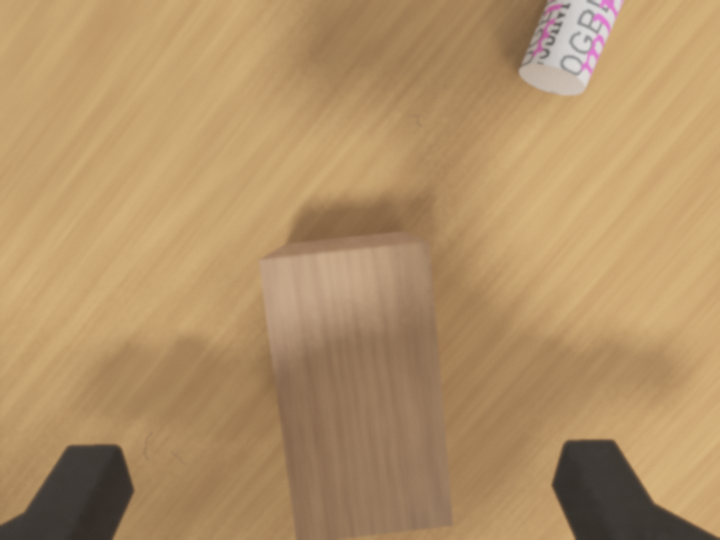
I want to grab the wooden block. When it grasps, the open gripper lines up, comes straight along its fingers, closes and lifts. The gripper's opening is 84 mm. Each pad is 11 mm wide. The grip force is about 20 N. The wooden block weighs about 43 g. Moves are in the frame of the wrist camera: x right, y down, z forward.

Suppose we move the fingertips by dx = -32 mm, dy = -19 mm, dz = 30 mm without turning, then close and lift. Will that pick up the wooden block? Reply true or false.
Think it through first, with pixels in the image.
Open fingertips: (60, 346) and (388, 345)
Their height above the table: 6 mm
Way in: a finger hits the wooden block at (408, 479).
Answer: false
